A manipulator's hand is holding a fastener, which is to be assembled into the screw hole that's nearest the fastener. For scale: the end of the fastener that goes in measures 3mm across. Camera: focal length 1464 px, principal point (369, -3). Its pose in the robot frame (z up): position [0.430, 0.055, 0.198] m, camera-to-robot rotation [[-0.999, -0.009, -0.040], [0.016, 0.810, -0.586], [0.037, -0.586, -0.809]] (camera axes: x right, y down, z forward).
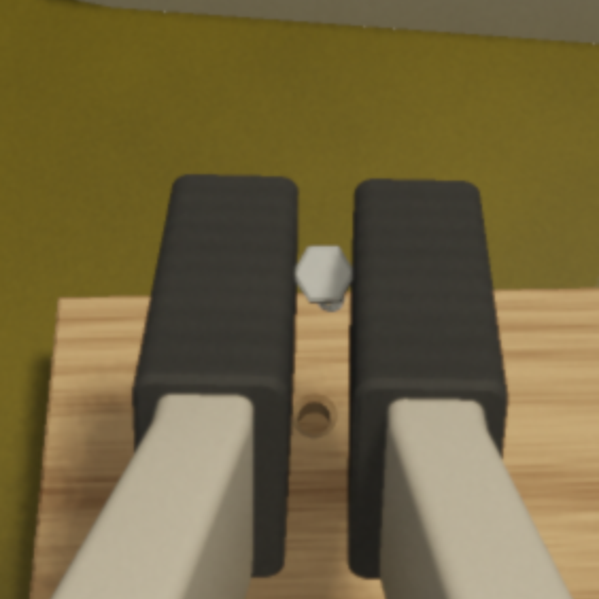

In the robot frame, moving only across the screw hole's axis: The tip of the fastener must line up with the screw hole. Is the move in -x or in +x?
+x
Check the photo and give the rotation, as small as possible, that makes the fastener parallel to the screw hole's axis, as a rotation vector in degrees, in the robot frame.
[18, -3, 0]
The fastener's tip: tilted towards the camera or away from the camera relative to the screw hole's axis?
Away
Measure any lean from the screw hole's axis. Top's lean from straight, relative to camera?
18° toward the camera.
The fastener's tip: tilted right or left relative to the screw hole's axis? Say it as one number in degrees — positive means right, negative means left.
+2
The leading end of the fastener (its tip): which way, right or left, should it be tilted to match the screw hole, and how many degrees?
Left, 2°
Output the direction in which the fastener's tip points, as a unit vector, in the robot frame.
[-0.05, -0.31, -0.95]
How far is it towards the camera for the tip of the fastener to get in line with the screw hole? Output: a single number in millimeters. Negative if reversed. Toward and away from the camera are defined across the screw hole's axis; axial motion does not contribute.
+4.1
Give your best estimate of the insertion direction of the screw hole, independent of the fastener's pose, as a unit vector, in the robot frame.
[0.00, 0.00, -1.00]
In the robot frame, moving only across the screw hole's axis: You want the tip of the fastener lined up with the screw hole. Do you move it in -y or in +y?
+y
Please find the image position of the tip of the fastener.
(330, 297)
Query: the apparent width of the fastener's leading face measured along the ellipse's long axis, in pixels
31
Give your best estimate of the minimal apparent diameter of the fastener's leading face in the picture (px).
30
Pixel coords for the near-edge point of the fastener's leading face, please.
(330, 312)
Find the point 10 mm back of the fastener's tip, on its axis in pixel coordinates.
(327, 285)
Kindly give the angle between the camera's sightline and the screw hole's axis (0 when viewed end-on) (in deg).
20
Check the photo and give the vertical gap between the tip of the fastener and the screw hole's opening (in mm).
21.6
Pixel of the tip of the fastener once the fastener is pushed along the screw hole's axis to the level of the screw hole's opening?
(327, 379)
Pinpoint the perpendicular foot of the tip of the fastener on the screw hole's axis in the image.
(315, 336)
